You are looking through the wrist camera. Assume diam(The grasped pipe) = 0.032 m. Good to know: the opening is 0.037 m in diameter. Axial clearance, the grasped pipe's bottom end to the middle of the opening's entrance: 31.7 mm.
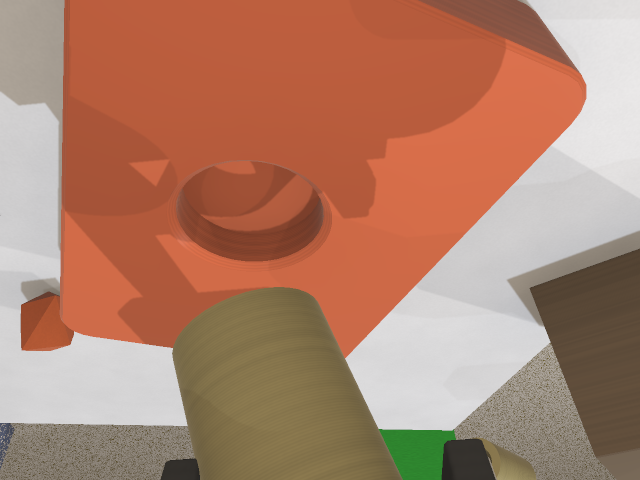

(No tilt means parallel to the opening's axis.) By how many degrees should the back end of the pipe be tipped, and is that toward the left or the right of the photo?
19°, toward the left.

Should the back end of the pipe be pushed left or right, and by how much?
Left, 19°

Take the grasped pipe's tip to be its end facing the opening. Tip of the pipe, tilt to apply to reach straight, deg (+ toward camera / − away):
4°

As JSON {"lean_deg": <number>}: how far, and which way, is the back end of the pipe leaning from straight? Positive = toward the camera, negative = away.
{"lean_deg": 4}
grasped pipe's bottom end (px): [250, 337]
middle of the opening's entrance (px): [250, 222]
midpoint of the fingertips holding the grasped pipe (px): [325, 477]
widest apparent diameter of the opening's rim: 150 px
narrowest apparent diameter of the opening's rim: 99 px
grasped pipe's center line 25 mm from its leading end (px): [290, 452]
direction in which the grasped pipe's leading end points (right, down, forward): [-0.37, -0.70, 0.61]
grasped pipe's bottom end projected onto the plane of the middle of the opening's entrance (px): [256, 224]
